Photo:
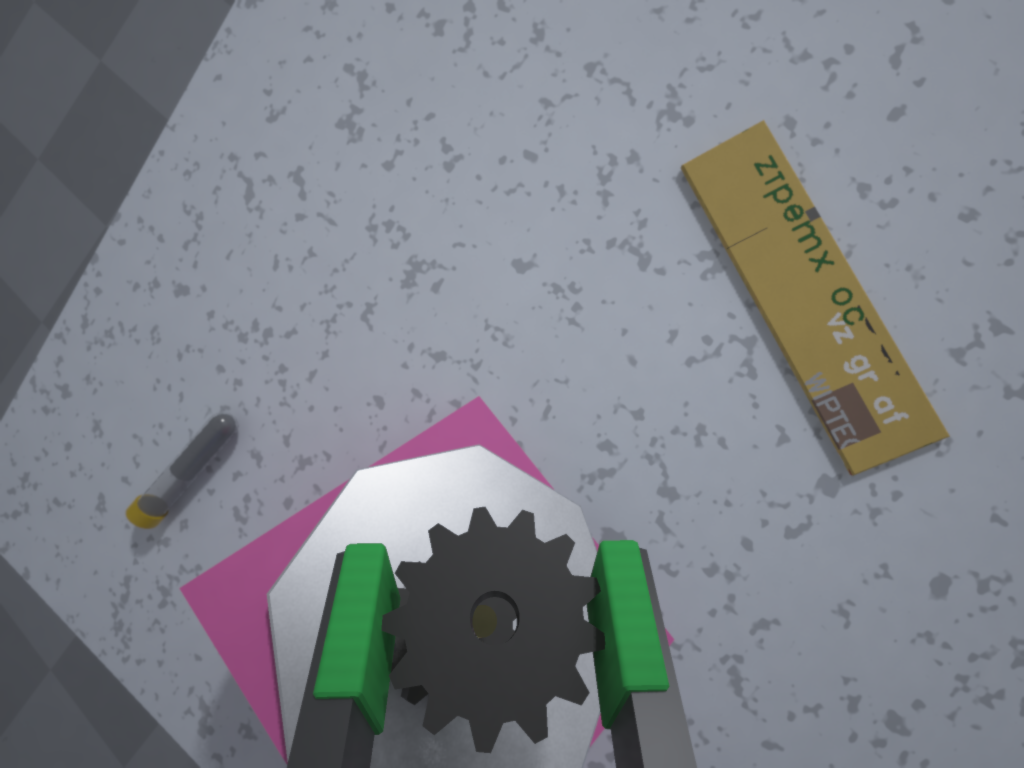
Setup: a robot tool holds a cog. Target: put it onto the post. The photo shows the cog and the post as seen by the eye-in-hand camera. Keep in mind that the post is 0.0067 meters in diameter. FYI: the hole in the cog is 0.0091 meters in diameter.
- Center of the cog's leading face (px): (494, 620)
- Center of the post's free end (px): (482, 620)
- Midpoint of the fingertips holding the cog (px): (493, 570)
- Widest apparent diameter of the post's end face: 33 px
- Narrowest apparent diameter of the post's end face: 29 px
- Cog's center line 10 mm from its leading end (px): (494, 618)
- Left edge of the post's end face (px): (468, 620)
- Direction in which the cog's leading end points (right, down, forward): [-0.03, 0.45, 0.89]
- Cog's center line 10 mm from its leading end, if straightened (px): (508, 617)
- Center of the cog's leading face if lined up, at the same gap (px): (496, 617)

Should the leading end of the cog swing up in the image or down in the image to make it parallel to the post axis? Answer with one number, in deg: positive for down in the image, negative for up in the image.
1

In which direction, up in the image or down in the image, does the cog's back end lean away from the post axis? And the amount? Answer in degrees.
Down, 1°

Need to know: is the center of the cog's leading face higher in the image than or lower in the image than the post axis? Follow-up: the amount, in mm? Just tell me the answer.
Lower, 0.7 mm

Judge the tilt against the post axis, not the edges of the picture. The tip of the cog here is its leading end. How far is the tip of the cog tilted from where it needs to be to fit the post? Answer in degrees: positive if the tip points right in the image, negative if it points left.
+15°

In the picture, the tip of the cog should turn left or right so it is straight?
left
